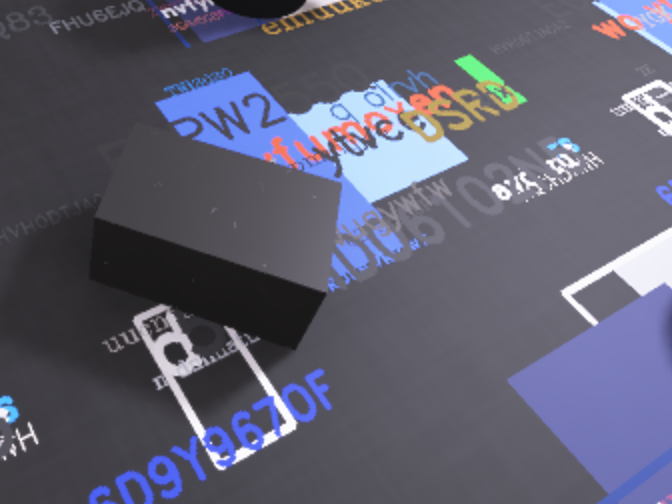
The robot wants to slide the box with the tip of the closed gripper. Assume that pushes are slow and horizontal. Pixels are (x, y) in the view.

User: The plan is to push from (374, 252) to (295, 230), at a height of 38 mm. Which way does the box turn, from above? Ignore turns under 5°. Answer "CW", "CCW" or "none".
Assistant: none
